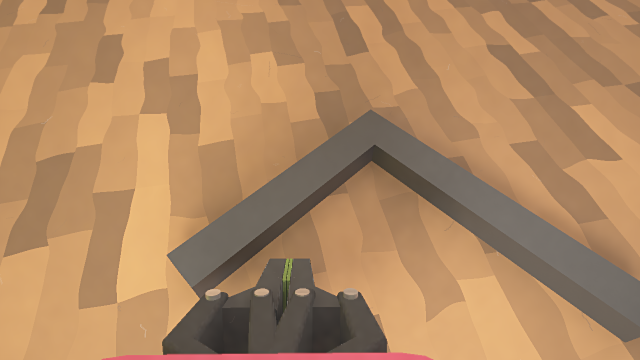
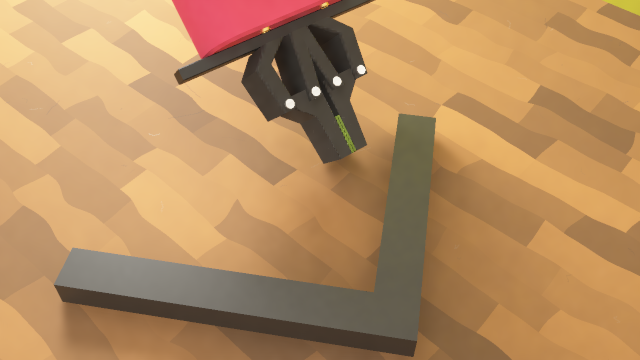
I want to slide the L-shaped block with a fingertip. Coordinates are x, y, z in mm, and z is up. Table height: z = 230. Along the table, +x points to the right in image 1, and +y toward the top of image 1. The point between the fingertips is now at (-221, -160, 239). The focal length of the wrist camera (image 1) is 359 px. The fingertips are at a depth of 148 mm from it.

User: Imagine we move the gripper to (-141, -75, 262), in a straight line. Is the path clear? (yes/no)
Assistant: yes

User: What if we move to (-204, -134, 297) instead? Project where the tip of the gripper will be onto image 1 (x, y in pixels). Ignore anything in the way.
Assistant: (336, 137)
